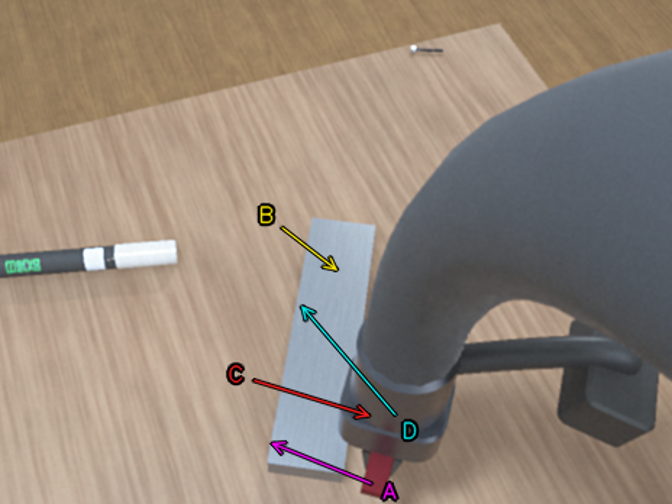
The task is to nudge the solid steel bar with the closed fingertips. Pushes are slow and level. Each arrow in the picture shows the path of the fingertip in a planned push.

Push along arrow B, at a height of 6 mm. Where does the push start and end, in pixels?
From (282, 227) to (335, 269)

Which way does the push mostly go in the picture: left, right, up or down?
right

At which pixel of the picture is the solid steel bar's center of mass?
(325, 339)

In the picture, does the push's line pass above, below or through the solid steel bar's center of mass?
Above it

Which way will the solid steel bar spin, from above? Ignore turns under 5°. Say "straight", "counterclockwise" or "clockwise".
clockwise
